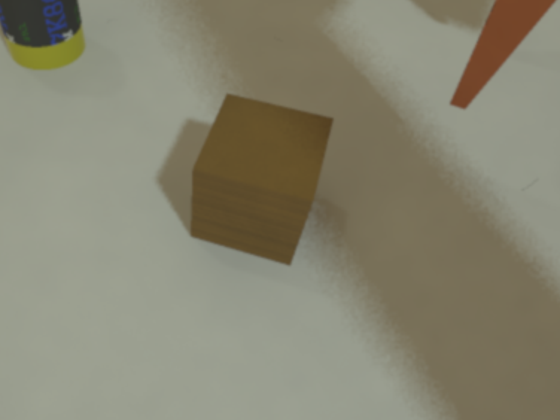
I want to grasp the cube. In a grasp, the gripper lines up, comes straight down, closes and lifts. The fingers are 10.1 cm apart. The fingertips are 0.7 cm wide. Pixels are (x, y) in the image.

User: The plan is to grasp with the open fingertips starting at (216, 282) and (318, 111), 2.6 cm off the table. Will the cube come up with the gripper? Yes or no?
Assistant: Yes
